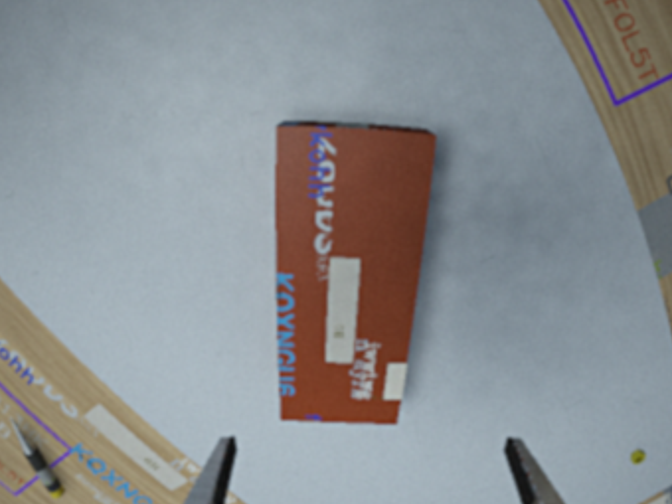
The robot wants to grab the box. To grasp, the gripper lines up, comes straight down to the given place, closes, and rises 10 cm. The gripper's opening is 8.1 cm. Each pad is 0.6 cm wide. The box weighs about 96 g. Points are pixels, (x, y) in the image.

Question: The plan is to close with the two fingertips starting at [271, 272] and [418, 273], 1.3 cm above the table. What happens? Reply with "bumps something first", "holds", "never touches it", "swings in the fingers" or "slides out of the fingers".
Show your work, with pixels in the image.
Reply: Way in: clear.
The fingers overlap it by 1.8 cm from their tips.
Width at the pads: 7.3 cm
Once gripped, the pads press on it head-on.
Weight: about 96 g
Center of mass: [346, 285], 0.7 cm horizontally from the middle of where it's gripped
The pads can hold that.
Answer: holds
